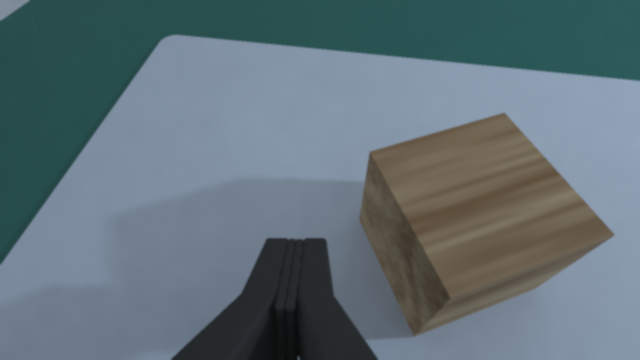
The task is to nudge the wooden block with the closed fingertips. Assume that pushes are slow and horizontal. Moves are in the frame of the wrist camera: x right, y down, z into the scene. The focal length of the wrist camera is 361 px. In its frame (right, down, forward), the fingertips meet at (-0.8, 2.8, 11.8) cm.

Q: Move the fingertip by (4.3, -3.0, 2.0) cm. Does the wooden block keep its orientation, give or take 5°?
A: No.

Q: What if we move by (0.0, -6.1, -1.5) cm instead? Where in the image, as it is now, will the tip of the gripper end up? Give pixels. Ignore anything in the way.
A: (293, 67)

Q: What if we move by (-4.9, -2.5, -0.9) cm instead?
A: (134, 191)

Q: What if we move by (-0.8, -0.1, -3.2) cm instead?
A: (256, 295)

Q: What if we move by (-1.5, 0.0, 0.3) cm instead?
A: (253, 264)

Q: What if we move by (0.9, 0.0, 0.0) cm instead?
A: (323, 266)

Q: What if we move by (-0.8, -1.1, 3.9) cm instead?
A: (284, 220)

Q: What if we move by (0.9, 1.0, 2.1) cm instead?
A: (323, 278)
